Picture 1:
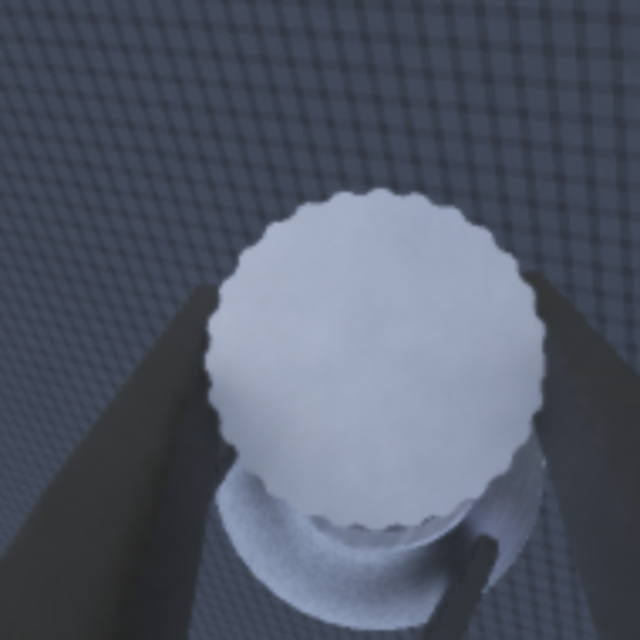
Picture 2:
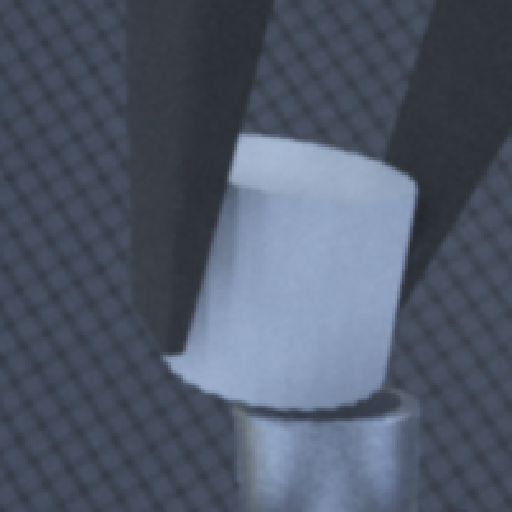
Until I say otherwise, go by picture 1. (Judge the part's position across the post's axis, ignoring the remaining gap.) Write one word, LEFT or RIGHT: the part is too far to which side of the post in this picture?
LEFT

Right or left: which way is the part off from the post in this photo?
It's off to the left.

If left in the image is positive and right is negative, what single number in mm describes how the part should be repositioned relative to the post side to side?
-2 mm

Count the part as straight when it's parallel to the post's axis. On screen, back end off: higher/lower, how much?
Lower, 13.8°

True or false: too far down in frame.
False

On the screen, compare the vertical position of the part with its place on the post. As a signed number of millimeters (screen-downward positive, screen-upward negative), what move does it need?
+12 mm

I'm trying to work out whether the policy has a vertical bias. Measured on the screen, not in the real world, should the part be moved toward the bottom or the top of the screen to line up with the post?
Bottom
